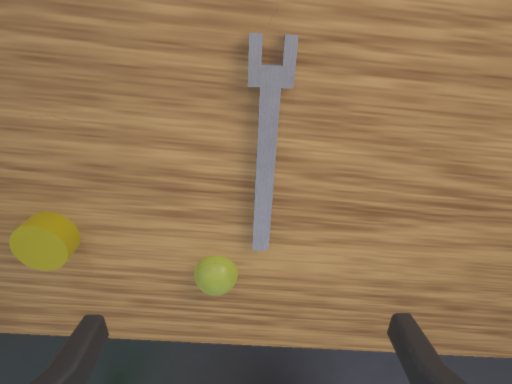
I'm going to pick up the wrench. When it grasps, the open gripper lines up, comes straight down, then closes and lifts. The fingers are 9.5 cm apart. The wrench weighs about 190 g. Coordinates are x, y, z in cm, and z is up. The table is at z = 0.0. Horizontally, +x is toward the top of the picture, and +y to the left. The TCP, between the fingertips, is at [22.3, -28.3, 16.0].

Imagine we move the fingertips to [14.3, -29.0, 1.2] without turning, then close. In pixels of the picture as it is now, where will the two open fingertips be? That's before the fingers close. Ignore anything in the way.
[204, 246] and [313, 246]

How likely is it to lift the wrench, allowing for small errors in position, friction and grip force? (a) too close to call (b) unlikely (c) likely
b
